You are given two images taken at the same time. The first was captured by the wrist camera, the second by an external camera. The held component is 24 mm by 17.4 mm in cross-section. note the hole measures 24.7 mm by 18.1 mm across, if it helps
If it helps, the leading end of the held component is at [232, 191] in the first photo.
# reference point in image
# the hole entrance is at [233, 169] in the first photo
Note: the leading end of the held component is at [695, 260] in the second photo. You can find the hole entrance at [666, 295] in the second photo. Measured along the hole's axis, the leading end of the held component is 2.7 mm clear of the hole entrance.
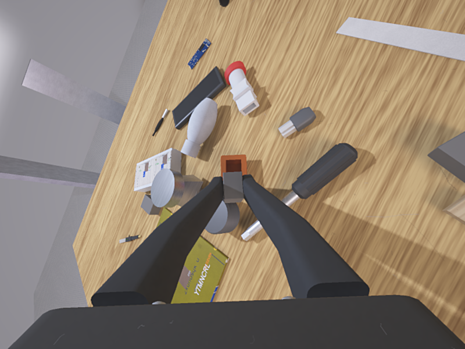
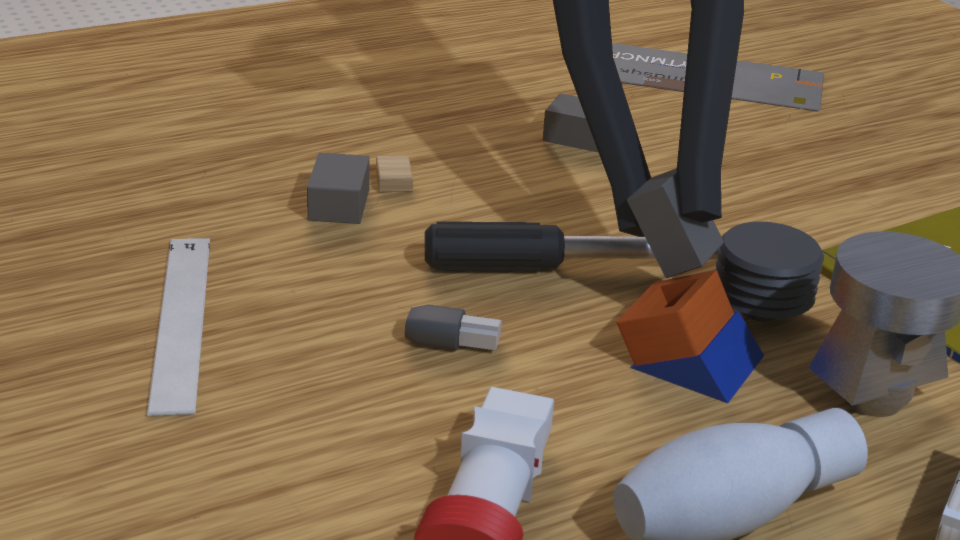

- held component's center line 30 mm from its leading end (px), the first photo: [233, 186]
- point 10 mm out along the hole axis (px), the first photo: [233, 167]
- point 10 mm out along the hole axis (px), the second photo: [657, 272]
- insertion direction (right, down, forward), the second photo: [0.40, 0.89, 0.23]
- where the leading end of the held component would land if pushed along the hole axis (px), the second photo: [697, 266]
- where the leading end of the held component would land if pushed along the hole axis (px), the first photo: [232, 192]
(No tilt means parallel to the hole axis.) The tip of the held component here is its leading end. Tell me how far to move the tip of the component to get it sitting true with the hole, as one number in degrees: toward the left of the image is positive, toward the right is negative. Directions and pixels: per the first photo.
-5°
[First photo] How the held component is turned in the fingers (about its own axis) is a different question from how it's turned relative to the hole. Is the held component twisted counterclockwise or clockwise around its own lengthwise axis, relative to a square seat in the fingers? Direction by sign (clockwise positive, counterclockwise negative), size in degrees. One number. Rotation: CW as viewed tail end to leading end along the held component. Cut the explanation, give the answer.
0
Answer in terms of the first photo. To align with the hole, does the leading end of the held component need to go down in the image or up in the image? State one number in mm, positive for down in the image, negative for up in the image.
-25.6
